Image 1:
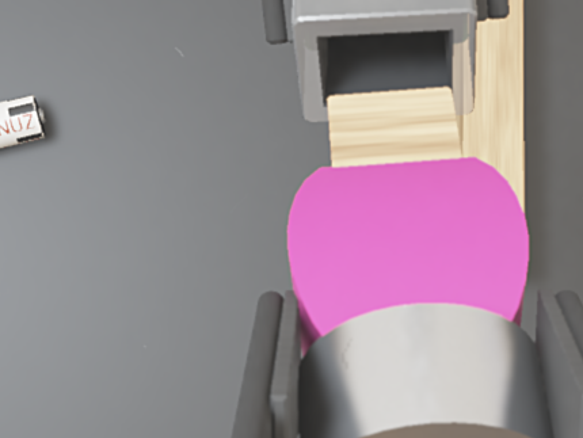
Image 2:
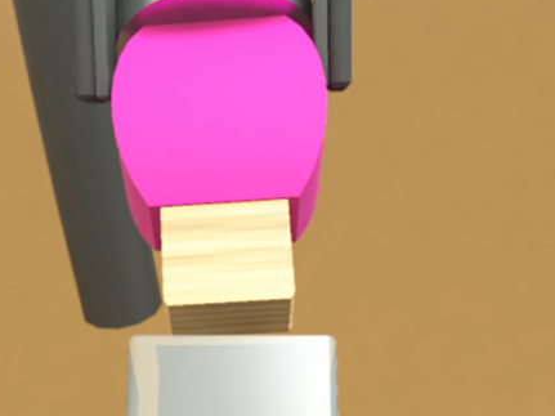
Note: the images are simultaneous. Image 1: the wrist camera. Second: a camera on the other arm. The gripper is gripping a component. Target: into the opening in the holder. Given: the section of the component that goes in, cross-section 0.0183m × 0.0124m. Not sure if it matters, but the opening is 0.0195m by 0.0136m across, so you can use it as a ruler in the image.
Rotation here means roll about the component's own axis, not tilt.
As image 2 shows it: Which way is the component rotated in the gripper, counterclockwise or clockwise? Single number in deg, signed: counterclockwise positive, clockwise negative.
-2.3

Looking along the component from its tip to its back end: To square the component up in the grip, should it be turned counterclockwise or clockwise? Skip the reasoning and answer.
counterclockwise

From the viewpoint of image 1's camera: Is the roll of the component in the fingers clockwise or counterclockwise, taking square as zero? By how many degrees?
2.3° counterclockwise

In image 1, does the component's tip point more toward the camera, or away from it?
away

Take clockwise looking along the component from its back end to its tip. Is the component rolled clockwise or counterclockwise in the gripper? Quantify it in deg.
2.3° counterclockwise
